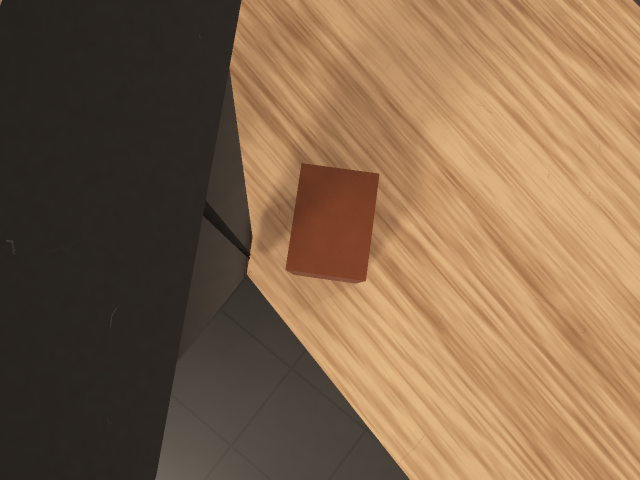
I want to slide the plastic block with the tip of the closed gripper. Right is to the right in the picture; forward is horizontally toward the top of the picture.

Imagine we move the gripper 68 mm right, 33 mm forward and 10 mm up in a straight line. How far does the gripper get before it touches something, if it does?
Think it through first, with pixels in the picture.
Path of the gripper's tip: [244, 255] to [392, 180]
Height above the table: 12 mm to 22 mm
After 22 mm, a finger hits the plastic block at [293, 221].
Answer: About 22 mm
